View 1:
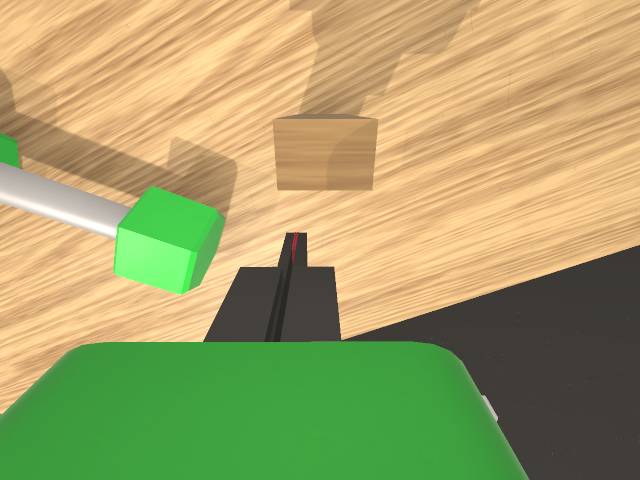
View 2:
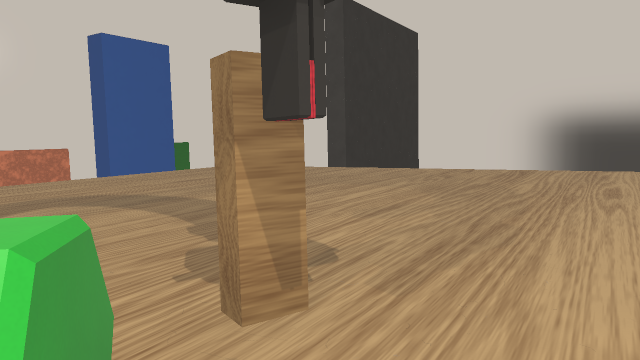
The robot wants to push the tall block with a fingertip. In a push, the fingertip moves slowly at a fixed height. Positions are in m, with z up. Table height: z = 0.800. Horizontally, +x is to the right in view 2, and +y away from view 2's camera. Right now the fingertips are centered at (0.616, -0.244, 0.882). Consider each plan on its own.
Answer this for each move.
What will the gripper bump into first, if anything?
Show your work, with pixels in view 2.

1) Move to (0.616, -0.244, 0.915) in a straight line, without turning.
Path of the gripper's tip: (293, 119) to (290, 14)
Height above the table: 0.082 m to 0.115 m
Nothing is in the way.
Answer: Nothing

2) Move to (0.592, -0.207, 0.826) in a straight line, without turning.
Path of the gripper's tip: (293, 119) to (244, 260)
Height above the table: 0.082 m to 0.026 m
After 0.039 m, a finger hits the tall block at (236, 80).
Answer: The tall block
